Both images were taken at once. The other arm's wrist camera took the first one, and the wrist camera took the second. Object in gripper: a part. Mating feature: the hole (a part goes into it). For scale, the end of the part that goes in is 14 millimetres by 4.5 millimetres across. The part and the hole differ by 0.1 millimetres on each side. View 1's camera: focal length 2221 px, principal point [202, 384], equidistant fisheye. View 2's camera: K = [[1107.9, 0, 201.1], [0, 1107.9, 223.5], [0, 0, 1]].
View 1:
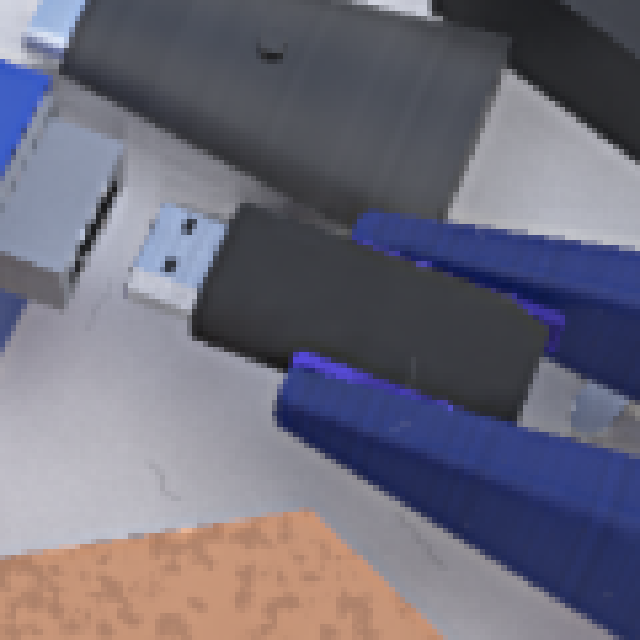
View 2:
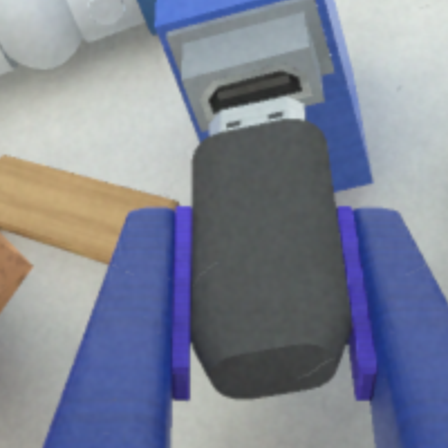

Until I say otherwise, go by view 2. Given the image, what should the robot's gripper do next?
Twist the part 2° anticlockwise, as seen from its tail end. Then slide it straight in.
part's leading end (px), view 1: [146, 243]
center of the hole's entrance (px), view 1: [94, 227]
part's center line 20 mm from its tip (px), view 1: [299, 298]
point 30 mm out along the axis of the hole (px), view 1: [323, 311]
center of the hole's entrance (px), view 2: [253, 90]
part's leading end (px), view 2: [256, 115]
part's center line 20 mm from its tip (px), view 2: [262, 202]
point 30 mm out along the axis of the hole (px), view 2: [261, 220]
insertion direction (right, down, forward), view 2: [0.00, -0.66, 0.75]
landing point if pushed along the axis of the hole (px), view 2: [255, 88]
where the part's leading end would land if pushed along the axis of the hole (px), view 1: [95, 224]
